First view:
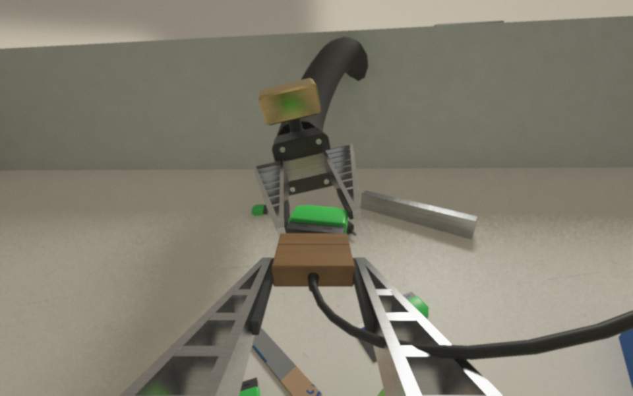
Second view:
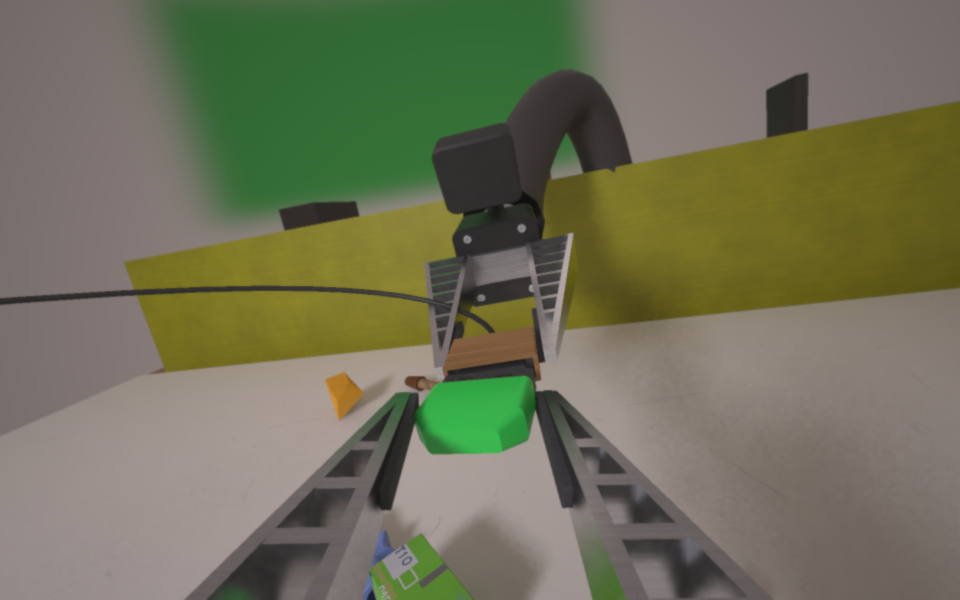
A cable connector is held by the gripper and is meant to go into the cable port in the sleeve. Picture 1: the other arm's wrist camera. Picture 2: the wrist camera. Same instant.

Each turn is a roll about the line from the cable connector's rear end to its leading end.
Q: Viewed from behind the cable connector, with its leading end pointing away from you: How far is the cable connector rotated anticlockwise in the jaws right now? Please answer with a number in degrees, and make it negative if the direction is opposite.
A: 13.1
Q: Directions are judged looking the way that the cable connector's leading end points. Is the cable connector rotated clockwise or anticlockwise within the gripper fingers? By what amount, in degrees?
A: 13.1 degrees anticlockwise
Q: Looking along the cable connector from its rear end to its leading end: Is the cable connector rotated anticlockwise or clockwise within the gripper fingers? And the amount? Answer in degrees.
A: 13.1 degrees anticlockwise
